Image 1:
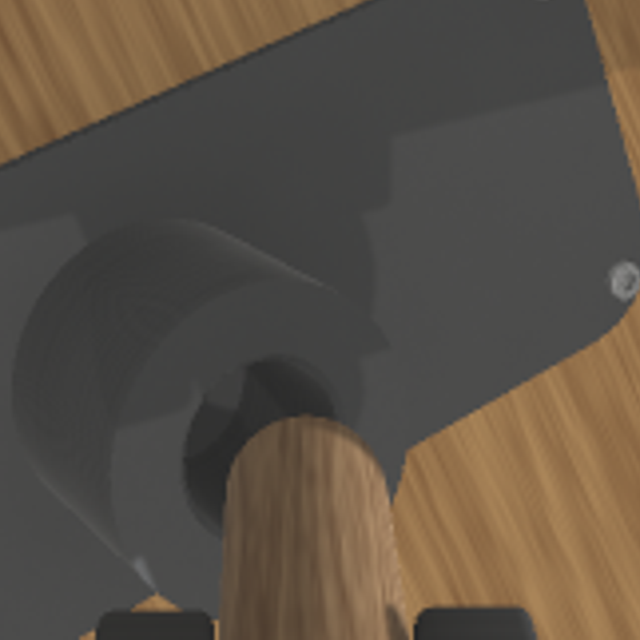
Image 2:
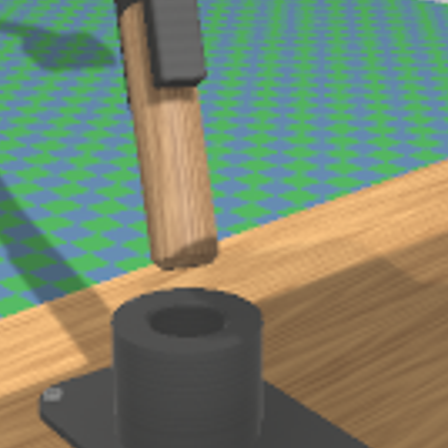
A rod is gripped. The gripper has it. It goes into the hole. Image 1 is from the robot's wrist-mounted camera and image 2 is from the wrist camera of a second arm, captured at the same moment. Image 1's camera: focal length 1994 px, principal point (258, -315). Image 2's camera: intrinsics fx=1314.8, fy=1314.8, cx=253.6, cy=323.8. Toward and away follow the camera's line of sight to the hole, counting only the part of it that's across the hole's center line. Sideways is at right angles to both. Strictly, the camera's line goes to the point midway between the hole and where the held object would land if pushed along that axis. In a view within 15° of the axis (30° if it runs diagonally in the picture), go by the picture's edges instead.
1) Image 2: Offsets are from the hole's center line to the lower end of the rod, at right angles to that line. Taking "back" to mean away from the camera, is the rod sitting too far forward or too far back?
too far back
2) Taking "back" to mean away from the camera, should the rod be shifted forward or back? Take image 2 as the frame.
forward
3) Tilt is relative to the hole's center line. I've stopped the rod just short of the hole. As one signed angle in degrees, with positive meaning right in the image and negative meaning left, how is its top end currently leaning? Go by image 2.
-7°
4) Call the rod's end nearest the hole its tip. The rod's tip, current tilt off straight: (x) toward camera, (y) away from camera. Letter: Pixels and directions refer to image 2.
x
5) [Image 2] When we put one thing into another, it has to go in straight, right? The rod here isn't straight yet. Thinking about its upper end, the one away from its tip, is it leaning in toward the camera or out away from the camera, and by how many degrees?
Out away from the camera, 27 degrees.
